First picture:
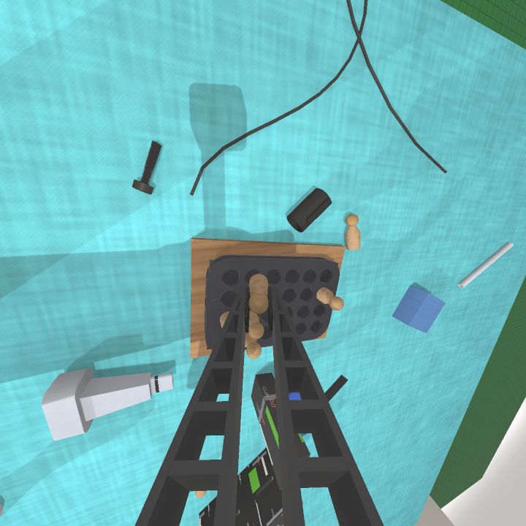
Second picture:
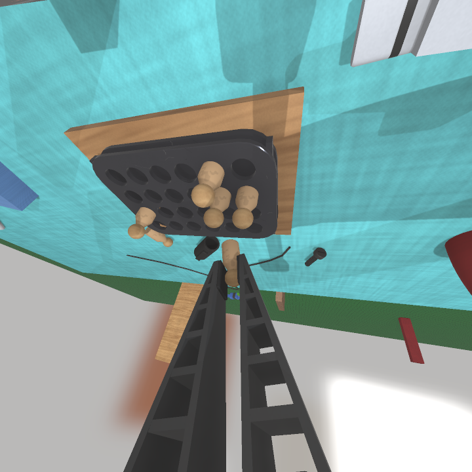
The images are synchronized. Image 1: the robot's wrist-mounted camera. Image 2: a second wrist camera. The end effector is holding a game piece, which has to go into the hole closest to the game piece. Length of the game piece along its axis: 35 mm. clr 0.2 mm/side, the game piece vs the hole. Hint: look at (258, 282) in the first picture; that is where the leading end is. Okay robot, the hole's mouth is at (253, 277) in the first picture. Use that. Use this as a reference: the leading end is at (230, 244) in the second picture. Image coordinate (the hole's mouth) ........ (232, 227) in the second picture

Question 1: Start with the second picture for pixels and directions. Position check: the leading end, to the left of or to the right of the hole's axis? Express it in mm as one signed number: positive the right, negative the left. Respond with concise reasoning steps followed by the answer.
Leading end at (230, 244), hole at (232, 227)
Gap along the axis ≈ 14.8 mm
Pushed straight in, it lands at (233, 229)
Its miss has a component of 1.2 px to the right
Scale that way ≈ 1.22 px/mm
Offset = 1.2 / 1.22 = 1.0 mm
=> +1.0

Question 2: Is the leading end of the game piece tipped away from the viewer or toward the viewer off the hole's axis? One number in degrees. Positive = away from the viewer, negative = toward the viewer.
+11

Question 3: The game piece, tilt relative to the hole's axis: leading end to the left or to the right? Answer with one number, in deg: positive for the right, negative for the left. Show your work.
Leading end at (230, 244)
30 mm back along its center line: (233, 279)
If it were straight, that would be at (221, 281)
The difference has a component of 11.4 px to the right
At about 1.47 px/mm, that's 11.4 / 1.47 = 7.8 mm
Its tail end leans asin(7.8 / 30) = 15° that way, so its leading end points to the left
=> -15

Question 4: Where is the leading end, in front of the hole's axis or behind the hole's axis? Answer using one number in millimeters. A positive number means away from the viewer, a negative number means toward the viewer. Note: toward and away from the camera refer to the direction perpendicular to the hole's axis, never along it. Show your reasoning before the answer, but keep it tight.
The second picture: leading end at (230, 244), hole at (232, 227)
The first picture: leading end at (258, 282), hole at (253, 277)
Let g be the gap along the axis, d the offset away from the second picture's camera, and s the offset to the right in the second picture
s ≈ 1.0 mm
In the second picture it looks 13.2 mm out along the axis: 0.82 g + 0.57 d = 13.2
In the first picture it looks 1.0 mm across the axis (right is positive): 0.88 d - 0.47 s = 1.0
Solving: g = 14.9 mm, d = 1.7 mm
=> +1.7

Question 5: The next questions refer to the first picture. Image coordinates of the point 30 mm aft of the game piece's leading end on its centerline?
(258, 304)

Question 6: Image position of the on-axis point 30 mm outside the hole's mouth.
(266, 293)

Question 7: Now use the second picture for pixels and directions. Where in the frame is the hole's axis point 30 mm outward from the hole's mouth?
(224, 260)

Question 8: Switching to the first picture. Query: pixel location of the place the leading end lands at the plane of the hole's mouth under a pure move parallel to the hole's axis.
(252, 275)

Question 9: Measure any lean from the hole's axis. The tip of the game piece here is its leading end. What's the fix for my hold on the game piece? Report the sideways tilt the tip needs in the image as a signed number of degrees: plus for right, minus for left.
-18°

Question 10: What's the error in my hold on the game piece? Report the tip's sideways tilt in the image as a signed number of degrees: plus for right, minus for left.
18°

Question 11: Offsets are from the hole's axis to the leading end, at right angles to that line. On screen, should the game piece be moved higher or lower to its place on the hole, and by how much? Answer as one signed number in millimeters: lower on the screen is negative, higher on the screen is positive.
-2.0 mm

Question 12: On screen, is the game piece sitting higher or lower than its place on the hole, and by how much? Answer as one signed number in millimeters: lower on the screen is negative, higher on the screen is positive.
+2.0 mm
